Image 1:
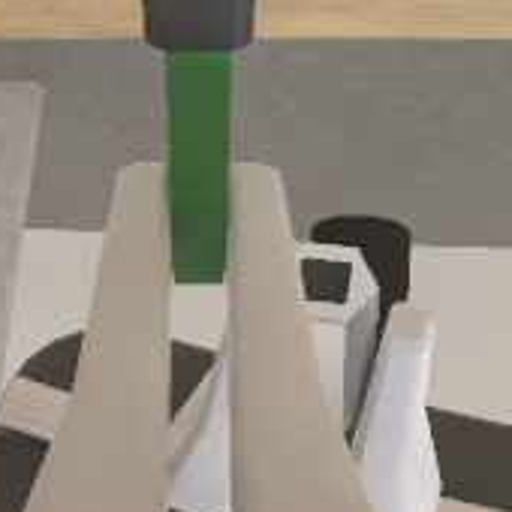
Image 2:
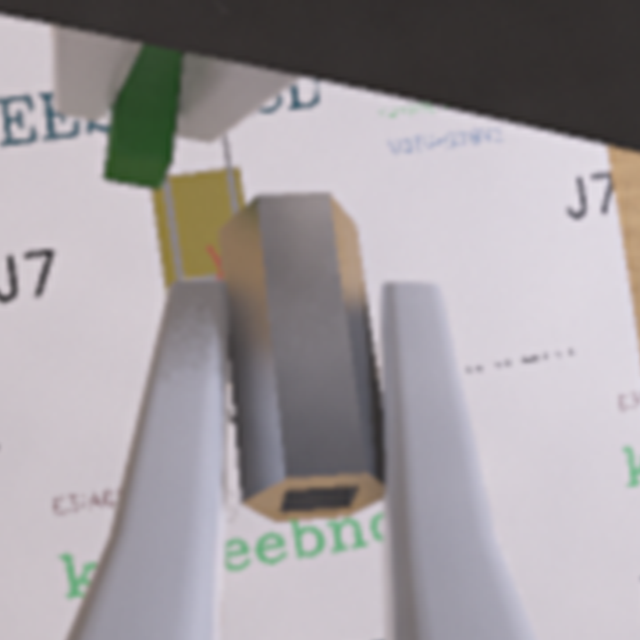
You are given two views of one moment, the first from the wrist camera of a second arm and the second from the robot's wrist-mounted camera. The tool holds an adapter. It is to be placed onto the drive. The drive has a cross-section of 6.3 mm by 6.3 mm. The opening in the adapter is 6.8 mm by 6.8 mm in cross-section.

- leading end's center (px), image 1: (323, 280)
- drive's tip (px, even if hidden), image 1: (198, 265)
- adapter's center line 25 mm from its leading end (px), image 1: (324, 382)
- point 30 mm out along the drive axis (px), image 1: (198, 378)
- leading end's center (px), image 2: (287, 224)
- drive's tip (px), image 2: (136, 173)
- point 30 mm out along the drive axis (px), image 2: (109, 459)
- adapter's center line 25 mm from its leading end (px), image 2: (313, 456)
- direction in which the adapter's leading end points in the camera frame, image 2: [-0.11, -0.84, 0.53]
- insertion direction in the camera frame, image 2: [0.01, -0.86, 0.51]
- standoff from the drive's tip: 3 mm
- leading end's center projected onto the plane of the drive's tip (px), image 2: (288, 199)
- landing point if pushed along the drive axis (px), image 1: (326, 267)
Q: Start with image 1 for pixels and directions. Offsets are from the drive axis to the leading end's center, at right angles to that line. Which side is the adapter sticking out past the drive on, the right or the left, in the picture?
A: right
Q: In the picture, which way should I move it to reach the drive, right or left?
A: left
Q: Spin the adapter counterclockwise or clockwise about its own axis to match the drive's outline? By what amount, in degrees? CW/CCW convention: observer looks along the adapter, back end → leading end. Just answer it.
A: clockwise, 13.0 degrees
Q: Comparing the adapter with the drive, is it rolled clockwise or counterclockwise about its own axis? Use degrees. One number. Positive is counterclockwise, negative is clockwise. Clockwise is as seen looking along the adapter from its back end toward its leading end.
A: 13.0
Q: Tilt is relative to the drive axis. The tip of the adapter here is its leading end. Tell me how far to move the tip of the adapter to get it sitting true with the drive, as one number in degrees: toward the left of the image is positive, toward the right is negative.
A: -6.3°
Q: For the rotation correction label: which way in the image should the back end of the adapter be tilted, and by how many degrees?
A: Left, 6.3°
